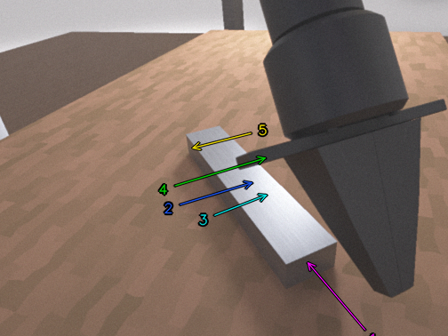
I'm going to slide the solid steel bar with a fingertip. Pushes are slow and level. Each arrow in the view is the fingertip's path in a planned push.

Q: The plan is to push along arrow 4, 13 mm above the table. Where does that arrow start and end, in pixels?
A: From (175, 185) to (265, 158)

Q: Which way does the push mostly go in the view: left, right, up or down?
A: right

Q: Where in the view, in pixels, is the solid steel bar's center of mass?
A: (243, 185)

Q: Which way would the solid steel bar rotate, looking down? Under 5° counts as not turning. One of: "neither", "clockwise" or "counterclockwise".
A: clockwise
